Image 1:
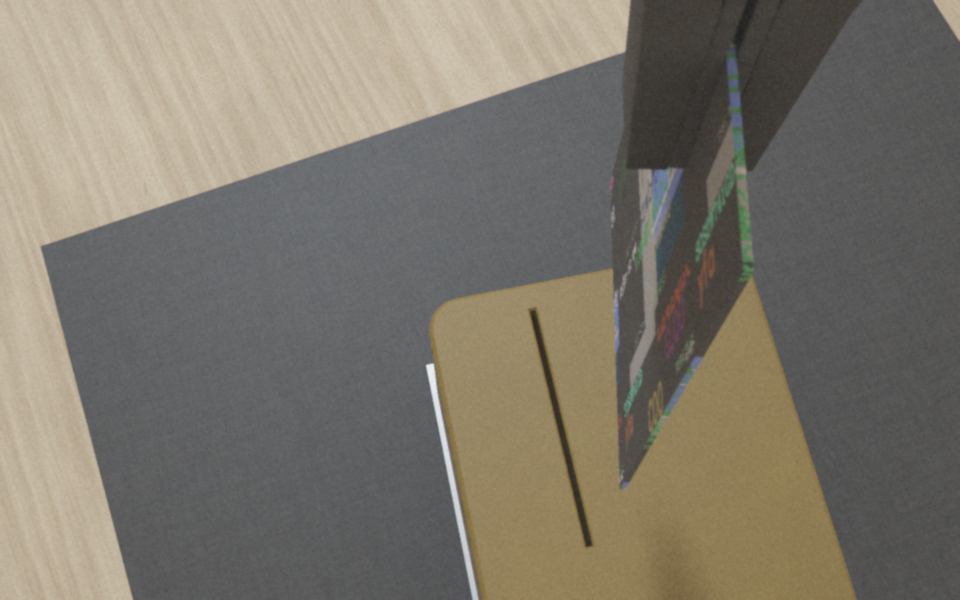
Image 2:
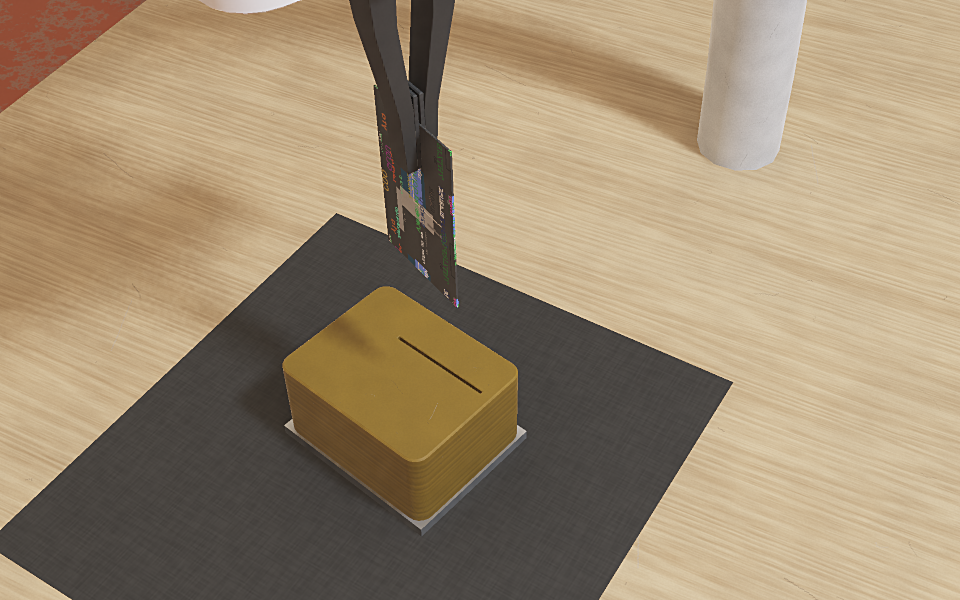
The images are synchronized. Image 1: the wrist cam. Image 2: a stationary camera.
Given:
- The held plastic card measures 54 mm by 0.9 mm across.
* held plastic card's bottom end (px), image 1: (617, 328)
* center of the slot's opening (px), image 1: (559, 423)
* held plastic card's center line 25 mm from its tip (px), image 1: (638, 267)
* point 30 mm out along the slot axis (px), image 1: (569, 381)
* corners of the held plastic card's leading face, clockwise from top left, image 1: (610, 190), (615, 190), (624, 481), (619, 480)
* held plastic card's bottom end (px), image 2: (422, 272)
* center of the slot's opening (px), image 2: (438, 363)
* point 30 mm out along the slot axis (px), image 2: (436, 321)
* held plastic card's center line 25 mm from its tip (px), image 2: (419, 231)
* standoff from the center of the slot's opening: 63 mm
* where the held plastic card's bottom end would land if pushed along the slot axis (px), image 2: (428, 367)
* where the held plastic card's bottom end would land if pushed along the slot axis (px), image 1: (584, 429)
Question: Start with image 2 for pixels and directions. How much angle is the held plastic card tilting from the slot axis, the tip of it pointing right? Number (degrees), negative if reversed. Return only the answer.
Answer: 0
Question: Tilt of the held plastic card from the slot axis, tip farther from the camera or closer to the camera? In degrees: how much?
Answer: 0 degrees
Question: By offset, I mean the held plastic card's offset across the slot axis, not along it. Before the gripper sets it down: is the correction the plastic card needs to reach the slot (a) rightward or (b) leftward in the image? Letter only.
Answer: a
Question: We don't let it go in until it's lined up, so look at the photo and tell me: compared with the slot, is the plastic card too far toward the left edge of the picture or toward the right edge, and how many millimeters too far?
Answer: Toward the left edge, 5 mm
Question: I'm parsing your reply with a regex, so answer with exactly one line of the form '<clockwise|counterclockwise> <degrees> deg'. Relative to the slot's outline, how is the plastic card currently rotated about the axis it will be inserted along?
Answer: clockwise 13 deg
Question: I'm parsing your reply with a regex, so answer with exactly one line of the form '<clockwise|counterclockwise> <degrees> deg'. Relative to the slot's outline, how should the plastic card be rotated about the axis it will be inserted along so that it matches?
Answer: counterclockwise 13 deg
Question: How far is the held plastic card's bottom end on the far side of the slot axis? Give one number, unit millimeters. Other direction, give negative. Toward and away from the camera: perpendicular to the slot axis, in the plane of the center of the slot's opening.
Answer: -2
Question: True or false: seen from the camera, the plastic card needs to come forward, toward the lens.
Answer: False
